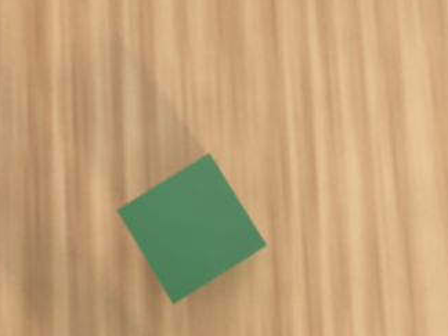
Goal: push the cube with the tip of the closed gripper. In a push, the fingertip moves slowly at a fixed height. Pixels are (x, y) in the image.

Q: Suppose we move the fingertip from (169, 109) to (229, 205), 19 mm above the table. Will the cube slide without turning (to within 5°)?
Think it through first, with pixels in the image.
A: In the image, it goes mostly down.
The center of mass is at (195, 227).
The push's line passes right of the center of mass.
Pushing down, right of the center of mass, turns it clockwise.
Answer: No
